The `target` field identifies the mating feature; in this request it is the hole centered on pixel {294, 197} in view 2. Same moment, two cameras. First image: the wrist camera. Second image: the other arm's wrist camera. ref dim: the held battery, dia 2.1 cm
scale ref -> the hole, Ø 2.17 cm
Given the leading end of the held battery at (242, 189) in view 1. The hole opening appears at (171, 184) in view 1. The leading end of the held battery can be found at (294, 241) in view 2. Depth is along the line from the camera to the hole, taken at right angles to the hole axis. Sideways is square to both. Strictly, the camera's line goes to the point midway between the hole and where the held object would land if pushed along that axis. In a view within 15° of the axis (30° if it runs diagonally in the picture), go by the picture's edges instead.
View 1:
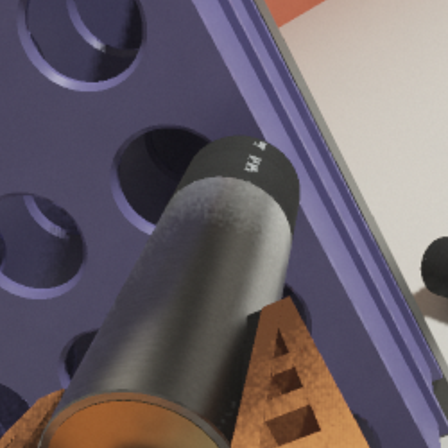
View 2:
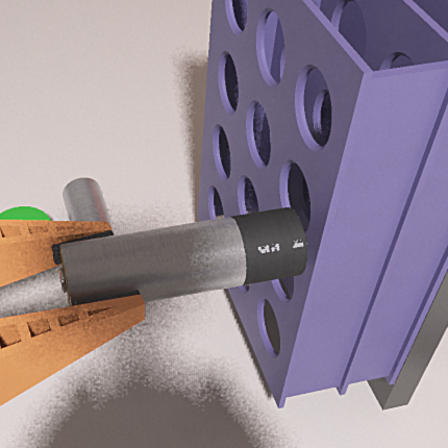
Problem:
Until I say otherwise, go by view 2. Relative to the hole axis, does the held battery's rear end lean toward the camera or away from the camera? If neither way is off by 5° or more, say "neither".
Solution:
neither
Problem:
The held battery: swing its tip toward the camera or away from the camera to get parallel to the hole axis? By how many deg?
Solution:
Away, 1°
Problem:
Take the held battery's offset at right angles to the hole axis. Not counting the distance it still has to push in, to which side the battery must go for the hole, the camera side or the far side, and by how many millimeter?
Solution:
To the far side, 5.5 mm.
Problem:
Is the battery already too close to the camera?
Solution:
Yes
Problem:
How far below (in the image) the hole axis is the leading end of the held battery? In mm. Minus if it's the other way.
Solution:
13.0
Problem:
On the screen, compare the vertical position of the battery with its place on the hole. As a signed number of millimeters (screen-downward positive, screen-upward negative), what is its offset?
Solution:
+13.0 mm
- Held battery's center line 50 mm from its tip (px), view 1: (182, 357)
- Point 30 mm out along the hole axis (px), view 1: (129, 261)
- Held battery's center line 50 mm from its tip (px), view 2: (132, 268)
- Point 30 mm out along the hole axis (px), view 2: (201, 213)
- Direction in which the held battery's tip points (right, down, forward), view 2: [0.98, -0.16, 0.13]
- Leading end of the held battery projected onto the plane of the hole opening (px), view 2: (308, 238)
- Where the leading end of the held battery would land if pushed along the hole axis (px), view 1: (245, 179)
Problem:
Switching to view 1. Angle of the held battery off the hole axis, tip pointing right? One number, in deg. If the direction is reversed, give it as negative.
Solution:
0
